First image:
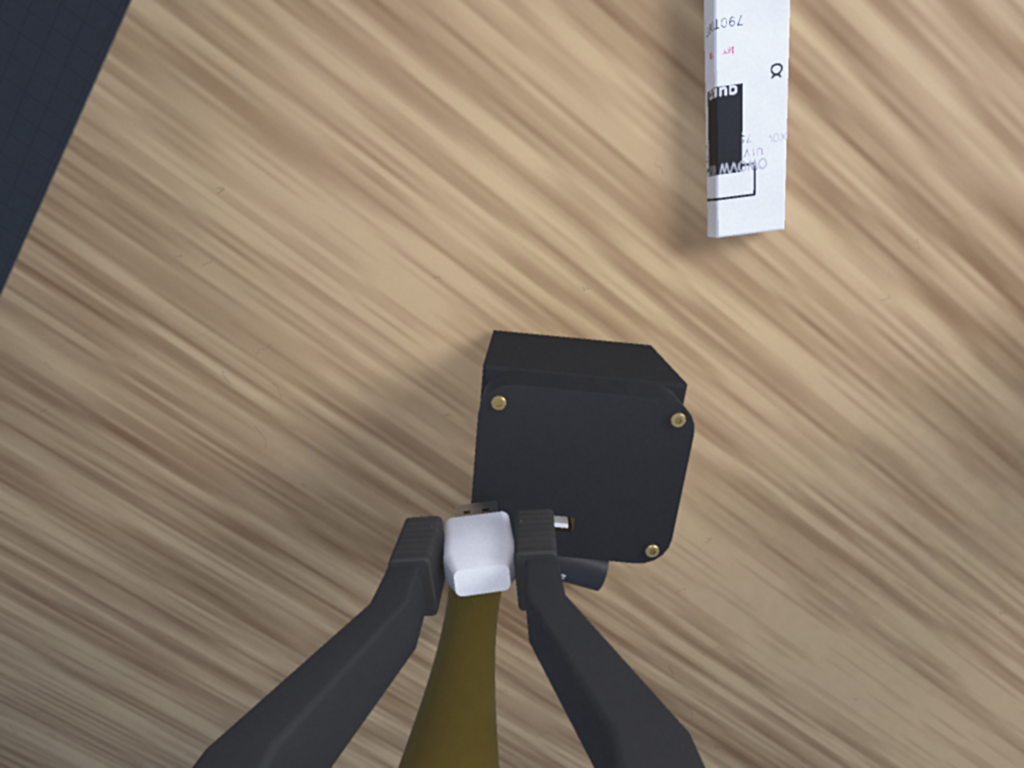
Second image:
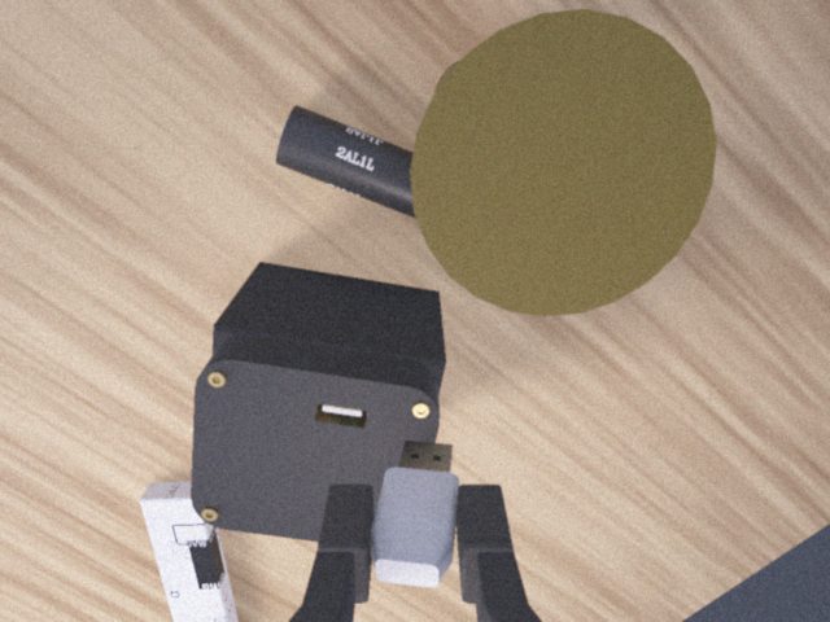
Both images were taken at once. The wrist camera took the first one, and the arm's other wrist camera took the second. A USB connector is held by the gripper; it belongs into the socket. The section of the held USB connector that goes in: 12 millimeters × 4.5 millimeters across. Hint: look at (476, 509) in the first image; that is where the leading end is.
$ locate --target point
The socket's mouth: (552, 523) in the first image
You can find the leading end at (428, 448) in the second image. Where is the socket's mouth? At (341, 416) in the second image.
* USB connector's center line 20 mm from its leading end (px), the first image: (479, 543)
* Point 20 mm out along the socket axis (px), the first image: (555, 565)
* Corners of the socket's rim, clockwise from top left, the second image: (316, 403), (368, 411), (365, 428), (314, 421)
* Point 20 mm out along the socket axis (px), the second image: (330, 467)
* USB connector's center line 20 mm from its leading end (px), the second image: (418, 509)
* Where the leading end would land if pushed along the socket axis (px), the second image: (428, 441)
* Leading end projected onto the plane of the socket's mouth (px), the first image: (477, 504)

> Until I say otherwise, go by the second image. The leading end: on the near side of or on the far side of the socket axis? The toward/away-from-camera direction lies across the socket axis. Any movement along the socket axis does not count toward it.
Far side

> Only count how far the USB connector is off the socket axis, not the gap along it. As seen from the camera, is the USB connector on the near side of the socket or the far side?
far

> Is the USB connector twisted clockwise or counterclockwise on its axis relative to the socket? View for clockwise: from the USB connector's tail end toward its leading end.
Counterclockwise

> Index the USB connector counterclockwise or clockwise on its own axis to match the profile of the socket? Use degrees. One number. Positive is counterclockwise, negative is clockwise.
-10

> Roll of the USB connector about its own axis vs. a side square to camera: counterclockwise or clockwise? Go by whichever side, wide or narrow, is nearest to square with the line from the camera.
Counterclockwise

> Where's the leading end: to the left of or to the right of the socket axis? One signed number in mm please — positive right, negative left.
22

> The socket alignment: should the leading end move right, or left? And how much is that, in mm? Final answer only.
22 mm left

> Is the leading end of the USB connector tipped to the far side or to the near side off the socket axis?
Near side

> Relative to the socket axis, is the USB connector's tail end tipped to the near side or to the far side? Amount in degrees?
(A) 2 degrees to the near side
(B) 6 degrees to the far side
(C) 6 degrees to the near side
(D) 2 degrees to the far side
B

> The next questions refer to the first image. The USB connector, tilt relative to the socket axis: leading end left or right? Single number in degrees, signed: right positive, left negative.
-7

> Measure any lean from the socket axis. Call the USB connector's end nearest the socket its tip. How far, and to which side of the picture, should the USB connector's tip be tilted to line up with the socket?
7° to the right

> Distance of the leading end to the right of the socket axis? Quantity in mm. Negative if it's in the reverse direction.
-23
